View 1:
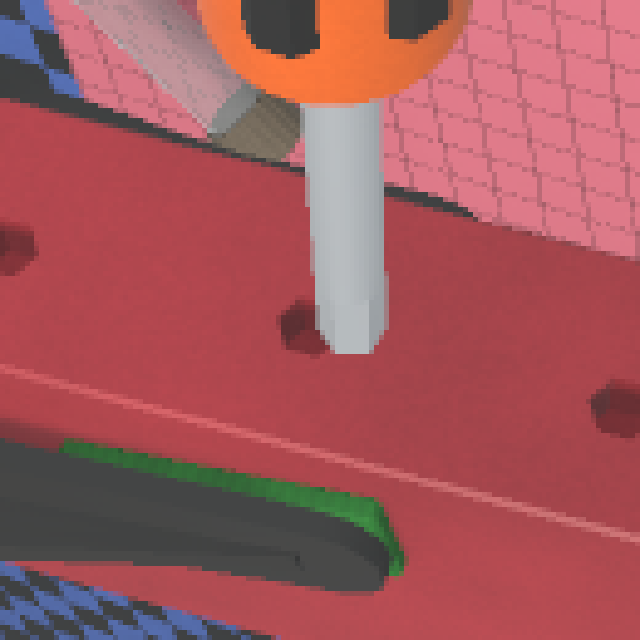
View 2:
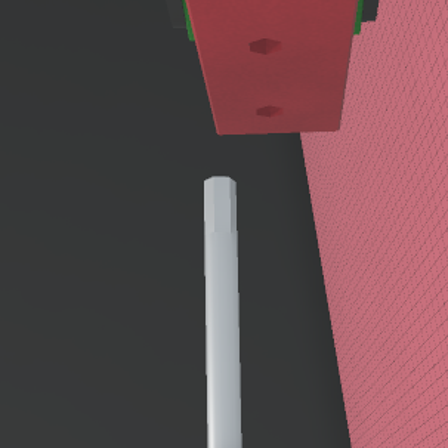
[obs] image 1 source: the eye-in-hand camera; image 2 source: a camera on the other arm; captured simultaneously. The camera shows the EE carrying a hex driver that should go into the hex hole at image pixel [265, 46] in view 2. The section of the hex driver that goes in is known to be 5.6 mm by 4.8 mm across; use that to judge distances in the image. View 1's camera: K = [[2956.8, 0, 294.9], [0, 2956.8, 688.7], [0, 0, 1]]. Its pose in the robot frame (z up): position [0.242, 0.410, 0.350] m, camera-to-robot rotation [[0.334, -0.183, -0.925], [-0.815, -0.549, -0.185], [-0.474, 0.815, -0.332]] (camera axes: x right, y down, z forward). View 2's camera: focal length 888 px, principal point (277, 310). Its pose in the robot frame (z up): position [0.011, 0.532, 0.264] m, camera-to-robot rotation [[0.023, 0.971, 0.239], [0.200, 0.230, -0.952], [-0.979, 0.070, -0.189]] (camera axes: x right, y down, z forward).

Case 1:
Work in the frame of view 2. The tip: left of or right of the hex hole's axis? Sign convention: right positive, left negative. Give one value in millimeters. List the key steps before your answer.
Tip at (219, 179), hex hole at (265, 46)
Gap along the axis ≈ 20.9 mm
Pushed straight in, it lands at (217, 66)
Its miss has a component of 48.1 px left
Scale that way ≈ 5.78 px/mm
Offset = 48.1 / 5.78 = 8.3 mm
Final answer: -8.3
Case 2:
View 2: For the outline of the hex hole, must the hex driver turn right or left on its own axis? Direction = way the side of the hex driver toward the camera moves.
Right
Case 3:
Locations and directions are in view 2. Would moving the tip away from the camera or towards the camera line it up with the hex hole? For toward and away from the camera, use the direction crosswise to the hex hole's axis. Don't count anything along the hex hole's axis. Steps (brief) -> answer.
View 2: tip at (219, 179), hex hole at (265, 46)
View 1: tip at (352, 329), hex hole at (310, 326)
Let g be the gap along the axis, d the offset away from view 2's camera, and s the offset to the right in view 2
s ≈ -8.3 mm
In view 2 it looks 21.9 mm out along the axis: 0.9 g + 0.43 d + 0.01 s = 21.9
In view 1 it looks 3.4 mm across the axis (right is positive): 0.91 d + 0.41 s = 3.4
Solving: g = 20.9 mm, d = 7.5 mm
Final answer: Towards
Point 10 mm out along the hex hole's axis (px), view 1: (305, 276)
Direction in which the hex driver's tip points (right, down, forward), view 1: [0.04, 0.32, 0.95]
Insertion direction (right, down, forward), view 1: [0.04, 0.32, 0.95]
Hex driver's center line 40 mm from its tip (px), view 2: (224, 411)
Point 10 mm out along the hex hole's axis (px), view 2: (267, 102)
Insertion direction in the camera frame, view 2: [-0.03, -0.99, 0.16]
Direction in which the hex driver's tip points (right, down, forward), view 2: [-0.03, -0.99, 0.16]
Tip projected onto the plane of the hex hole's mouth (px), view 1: (357, 432)
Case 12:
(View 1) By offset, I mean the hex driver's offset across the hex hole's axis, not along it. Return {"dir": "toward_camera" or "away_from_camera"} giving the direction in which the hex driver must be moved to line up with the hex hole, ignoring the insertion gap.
{"dir": "away_from_camera"}
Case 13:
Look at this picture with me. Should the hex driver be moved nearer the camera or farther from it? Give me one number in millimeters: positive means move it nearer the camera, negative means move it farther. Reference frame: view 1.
-10.6 mm
